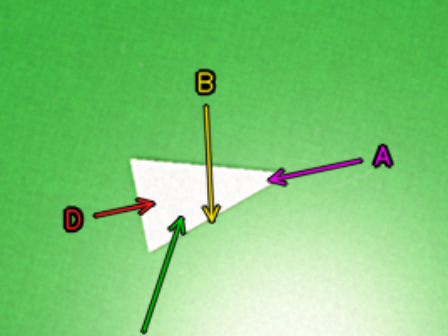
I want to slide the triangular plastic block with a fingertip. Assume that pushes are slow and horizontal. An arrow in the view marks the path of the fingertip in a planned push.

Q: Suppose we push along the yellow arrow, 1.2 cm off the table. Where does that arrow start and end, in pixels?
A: From (206, 106) to (211, 220)

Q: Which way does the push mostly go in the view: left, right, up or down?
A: down

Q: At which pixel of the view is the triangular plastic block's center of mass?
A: (190, 196)

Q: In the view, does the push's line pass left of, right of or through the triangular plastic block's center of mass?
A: Right of it

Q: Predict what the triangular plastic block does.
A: It slides, and turns clockwise by about 45° (seen from above).
